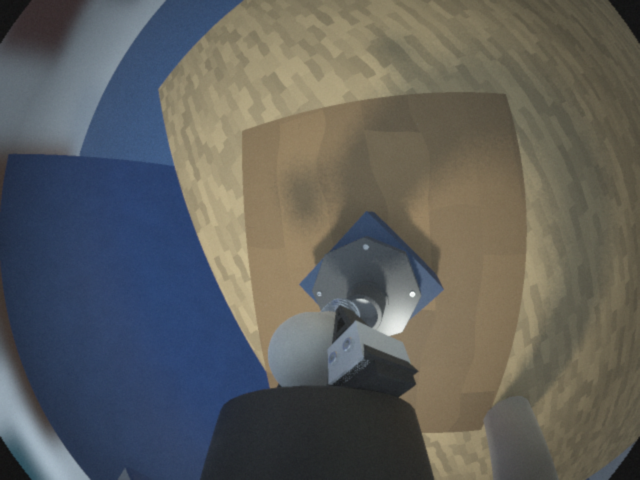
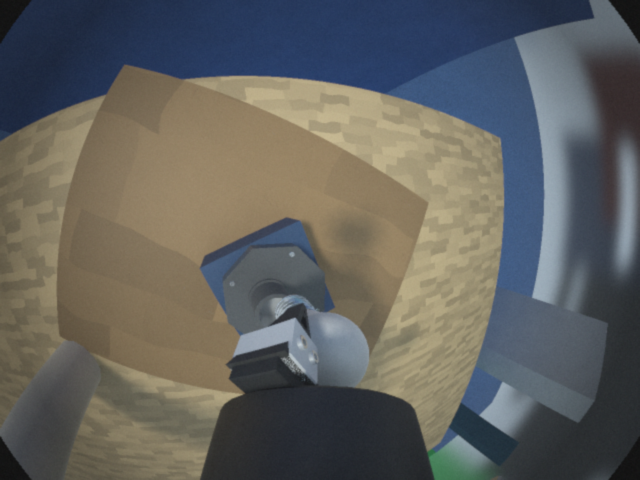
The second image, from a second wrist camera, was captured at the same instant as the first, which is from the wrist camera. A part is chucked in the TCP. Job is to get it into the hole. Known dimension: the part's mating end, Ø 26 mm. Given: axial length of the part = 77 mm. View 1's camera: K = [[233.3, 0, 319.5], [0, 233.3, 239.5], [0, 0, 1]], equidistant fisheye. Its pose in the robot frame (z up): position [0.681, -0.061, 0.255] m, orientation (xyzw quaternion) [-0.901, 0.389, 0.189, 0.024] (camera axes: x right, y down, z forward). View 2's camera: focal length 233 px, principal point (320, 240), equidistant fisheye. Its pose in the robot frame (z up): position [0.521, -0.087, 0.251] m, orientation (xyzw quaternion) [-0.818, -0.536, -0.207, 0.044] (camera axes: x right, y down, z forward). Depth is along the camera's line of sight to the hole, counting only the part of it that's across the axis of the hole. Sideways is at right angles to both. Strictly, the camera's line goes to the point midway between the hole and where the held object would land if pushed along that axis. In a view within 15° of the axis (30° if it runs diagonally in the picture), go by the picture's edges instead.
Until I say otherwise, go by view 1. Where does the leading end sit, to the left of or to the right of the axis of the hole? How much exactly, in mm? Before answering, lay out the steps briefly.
Leading end at (342, 314), hole at (359, 315)
Gap along the axis ≈ 11.3 mm
Pushed straight in, it lands at (346, 308)
Its miss has a component of 15.1 px left
Scale that way ≈ 1.33 px/mm
Offset = 15.1 / 1.33 = 11.4 mm
Answer: left, 11.4 mm
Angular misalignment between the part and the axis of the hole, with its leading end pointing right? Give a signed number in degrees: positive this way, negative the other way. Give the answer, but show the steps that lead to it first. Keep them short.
Leading end at (342, 314)
50 mm back along its center line: (316, 350)
If it were straight, that would be at (315, 351)
The difference has a component of 0.3 px right
At about 1.93 px/mm, that's 0.3 / 1.93 = 0.2 mm
Its back end leans asin(0.2 / 50) = 0° that way
Answer: 0
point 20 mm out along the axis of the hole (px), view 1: (353, 327)
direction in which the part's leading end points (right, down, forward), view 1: [0.35, -0.10, 0.93]
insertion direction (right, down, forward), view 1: [0.36, -0.10, 0.93]
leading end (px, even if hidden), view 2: (292, 310)
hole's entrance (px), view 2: (277, 314)
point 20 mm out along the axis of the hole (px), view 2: (283, 327)
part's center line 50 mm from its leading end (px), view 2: (320, 350)
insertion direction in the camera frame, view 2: [-0.39, -0.15, 0.91]
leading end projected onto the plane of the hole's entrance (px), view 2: (287, 304)
